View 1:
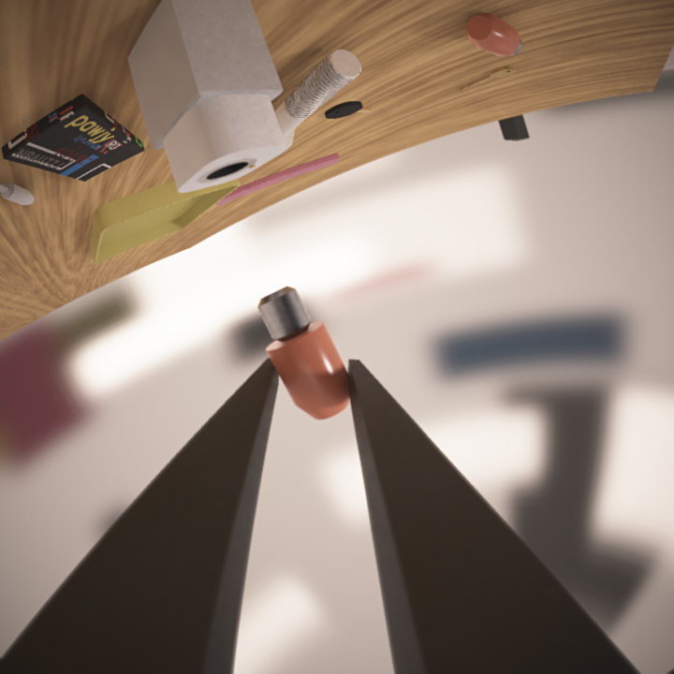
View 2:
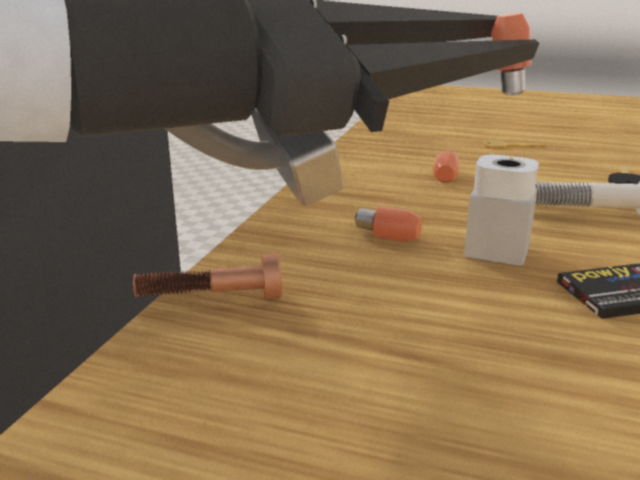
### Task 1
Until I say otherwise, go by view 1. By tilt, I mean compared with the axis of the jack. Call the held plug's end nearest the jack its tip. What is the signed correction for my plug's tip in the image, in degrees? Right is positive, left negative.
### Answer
5°

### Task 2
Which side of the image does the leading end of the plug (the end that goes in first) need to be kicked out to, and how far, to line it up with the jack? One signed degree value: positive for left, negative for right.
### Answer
-5°

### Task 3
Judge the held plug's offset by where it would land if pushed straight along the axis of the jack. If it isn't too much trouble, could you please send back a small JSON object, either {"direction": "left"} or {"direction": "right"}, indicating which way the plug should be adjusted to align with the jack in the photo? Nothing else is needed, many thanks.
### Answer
{"direction": "left"}

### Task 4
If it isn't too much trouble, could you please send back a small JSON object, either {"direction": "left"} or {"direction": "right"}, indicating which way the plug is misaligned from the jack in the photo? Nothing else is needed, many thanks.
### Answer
{"direction": "right"}

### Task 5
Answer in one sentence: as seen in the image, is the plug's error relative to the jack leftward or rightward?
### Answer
Its error is rightward.

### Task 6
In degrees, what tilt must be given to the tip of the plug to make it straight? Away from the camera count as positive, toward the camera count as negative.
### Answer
-7°

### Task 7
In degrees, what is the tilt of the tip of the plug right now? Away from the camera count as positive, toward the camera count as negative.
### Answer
+7°

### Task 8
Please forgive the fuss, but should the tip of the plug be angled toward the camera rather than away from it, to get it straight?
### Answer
Yes

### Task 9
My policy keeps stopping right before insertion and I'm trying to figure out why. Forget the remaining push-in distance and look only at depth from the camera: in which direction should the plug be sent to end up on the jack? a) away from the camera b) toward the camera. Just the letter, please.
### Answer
a
